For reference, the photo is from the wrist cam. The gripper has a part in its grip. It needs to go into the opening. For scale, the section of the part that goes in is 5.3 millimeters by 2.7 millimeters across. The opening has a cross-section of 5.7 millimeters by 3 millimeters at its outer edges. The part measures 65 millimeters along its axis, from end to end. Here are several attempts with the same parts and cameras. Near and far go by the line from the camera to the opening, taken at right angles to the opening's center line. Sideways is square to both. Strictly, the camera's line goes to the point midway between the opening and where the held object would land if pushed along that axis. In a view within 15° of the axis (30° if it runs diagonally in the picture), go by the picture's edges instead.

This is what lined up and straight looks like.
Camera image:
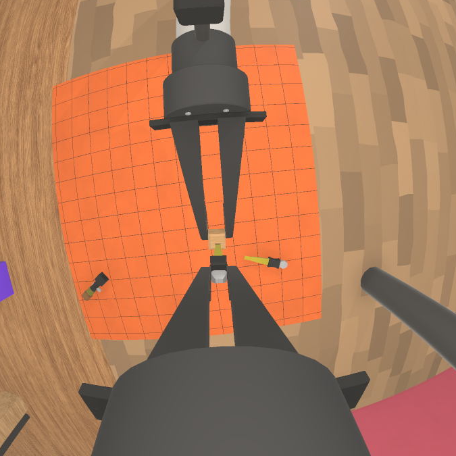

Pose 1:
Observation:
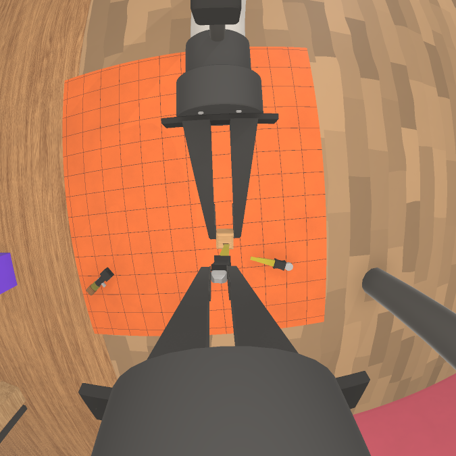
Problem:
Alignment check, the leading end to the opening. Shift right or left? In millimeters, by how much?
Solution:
1.1 mm left
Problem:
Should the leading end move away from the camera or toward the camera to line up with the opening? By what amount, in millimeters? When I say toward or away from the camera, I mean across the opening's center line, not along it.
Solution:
0.5 mm away
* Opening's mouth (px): (225, 244)
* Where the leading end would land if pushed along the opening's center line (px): (226, 244)

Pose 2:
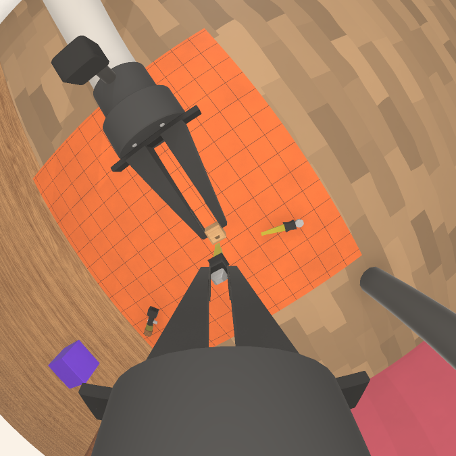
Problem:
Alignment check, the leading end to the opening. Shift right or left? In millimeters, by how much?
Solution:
0.1 mm left
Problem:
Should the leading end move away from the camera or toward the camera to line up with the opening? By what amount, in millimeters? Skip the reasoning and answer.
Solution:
0.0 mm
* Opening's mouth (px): (217, 237)
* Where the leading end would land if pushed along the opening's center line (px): (217, 237)

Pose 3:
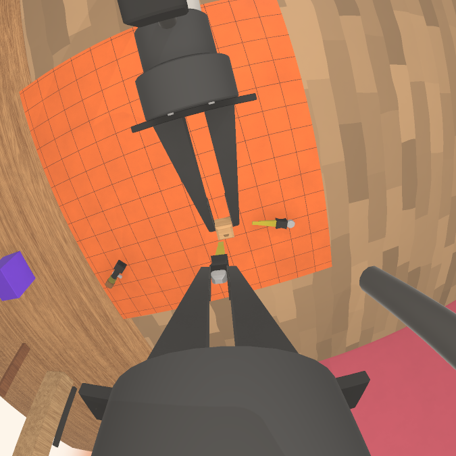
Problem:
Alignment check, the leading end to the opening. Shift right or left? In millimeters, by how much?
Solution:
6.0 mm right
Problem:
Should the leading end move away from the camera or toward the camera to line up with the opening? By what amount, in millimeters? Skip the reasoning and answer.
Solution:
0.7 mm away
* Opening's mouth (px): (226, 235)
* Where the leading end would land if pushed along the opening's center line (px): (220, 235)

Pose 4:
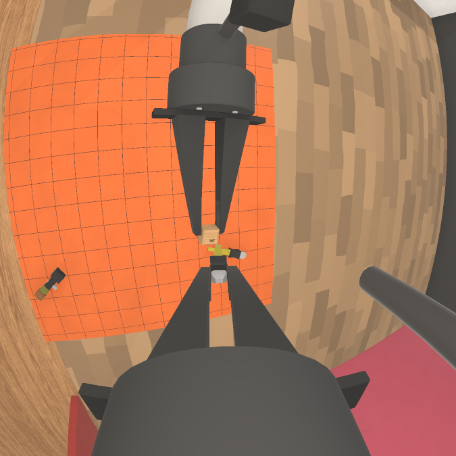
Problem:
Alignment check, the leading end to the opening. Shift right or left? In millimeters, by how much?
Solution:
1.7 mm left
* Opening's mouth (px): (211, 240)
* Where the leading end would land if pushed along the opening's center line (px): (213, 240)

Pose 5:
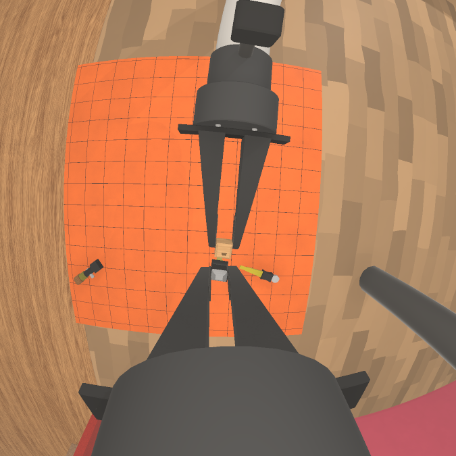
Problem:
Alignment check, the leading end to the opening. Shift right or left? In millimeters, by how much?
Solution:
4.8 mm right
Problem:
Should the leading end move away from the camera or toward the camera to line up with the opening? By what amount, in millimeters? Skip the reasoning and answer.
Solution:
1.0 mm away
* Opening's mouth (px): (224, 254)
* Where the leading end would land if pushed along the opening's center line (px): (219, 253)

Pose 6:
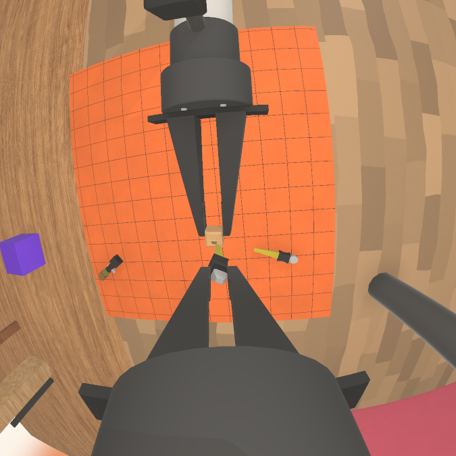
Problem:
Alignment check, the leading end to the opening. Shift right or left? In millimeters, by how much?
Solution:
4.1 mm left
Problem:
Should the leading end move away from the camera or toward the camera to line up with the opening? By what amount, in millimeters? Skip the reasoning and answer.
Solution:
1.3 mm toward
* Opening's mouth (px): (214, 242)
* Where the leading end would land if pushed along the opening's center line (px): (218, 245)
